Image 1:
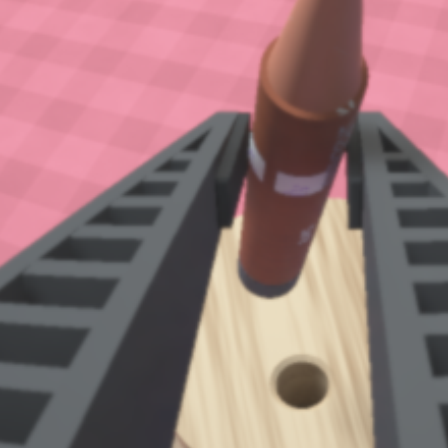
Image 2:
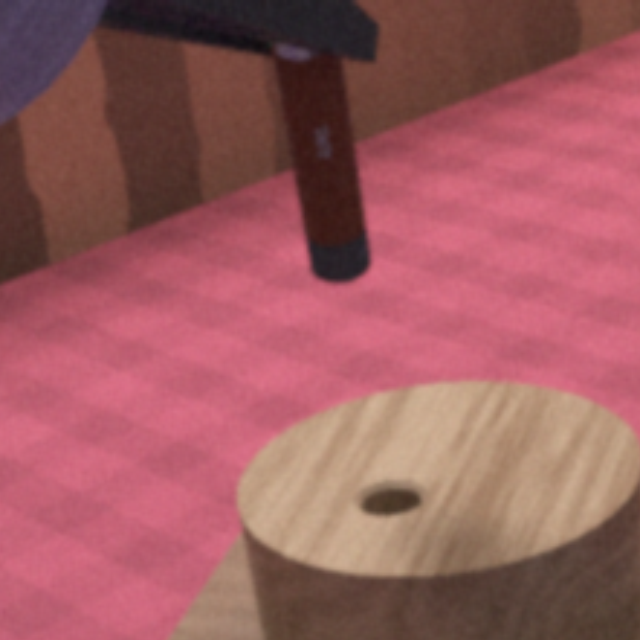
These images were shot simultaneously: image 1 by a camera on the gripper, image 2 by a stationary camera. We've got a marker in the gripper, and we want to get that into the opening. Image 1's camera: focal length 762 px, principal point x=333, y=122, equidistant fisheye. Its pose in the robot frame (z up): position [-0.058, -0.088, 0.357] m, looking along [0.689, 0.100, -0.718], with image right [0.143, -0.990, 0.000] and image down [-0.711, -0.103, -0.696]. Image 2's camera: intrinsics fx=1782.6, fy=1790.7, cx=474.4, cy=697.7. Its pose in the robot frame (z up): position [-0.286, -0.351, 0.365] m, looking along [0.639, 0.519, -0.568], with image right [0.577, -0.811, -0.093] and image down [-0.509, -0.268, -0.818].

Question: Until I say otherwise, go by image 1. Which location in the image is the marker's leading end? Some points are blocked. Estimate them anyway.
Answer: x=268, y=269
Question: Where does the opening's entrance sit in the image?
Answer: x=302, y=382
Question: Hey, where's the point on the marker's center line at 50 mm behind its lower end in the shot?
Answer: x=287, y=186
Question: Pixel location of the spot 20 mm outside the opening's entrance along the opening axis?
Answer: x=299, y=354
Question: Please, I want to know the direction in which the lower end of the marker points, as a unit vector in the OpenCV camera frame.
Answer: [-0.15, 0.49, 0.86]
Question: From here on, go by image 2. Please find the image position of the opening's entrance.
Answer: x=390, y=497
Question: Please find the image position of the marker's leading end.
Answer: x=341, y=266
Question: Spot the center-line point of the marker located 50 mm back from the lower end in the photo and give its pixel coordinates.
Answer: x=313, y=93
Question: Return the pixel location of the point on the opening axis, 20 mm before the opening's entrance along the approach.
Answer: x=381, y=431
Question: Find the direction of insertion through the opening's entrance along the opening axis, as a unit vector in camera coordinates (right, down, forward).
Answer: [0.09, 0.82, 0.57]
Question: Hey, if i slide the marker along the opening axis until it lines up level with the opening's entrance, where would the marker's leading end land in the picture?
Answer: x=373, y=492
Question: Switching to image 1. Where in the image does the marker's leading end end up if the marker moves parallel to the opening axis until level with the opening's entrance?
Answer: x=283, y=379
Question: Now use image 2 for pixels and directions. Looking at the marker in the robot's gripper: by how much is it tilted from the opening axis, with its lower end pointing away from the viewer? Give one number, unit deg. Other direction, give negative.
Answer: +17
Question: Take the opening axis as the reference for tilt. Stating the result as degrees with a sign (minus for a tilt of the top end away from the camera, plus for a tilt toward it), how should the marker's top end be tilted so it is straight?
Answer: -17°
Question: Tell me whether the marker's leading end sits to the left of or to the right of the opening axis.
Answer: Left
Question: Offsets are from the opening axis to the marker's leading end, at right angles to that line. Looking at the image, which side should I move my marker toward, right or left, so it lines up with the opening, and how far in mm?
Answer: Right, 4.5 mm
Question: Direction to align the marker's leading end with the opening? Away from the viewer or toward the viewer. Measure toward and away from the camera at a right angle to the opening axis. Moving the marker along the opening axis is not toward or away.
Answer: Toward
